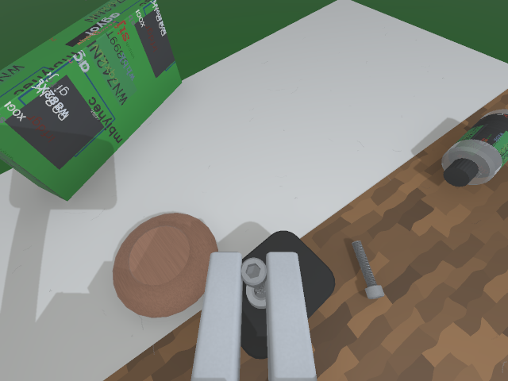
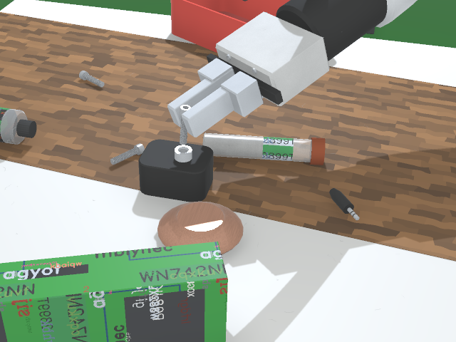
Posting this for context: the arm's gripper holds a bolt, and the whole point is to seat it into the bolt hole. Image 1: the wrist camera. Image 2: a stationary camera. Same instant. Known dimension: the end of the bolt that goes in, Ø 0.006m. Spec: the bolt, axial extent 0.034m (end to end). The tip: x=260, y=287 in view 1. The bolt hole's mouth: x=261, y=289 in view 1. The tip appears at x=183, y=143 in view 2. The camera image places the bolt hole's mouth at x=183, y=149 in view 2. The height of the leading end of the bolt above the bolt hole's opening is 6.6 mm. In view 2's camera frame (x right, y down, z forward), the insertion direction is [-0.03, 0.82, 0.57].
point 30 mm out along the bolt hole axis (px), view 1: x=259, y=273
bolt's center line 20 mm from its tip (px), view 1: x=256, y=278
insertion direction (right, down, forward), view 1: [0.04, 0.52, 0.85]
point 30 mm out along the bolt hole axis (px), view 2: x=182, y=118
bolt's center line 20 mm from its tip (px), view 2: x=184, y=122
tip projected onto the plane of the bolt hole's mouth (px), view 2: x=183, y=149
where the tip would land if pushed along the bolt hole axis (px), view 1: x=261, y=289
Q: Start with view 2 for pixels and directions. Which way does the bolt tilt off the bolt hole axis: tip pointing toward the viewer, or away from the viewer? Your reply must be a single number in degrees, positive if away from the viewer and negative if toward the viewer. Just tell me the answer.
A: 1.5
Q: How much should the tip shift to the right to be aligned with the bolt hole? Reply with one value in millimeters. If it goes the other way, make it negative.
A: 0.0
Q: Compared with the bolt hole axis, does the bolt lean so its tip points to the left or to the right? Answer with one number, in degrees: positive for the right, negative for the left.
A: -3.9
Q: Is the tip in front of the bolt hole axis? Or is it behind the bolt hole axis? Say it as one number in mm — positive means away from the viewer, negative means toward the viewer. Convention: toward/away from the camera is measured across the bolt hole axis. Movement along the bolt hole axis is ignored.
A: 0.0
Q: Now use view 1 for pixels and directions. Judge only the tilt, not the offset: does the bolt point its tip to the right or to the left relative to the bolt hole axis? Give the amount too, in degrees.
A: 3.4 degrees right
